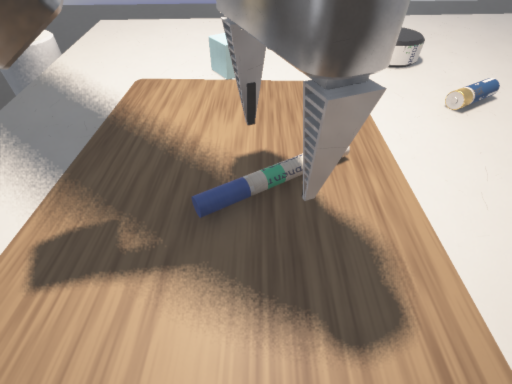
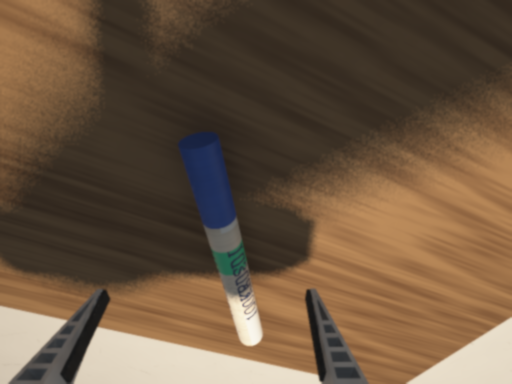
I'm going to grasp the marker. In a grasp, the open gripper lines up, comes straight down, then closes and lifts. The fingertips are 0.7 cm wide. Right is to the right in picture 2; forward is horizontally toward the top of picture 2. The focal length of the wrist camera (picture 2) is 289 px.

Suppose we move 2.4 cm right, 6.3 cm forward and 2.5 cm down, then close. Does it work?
No
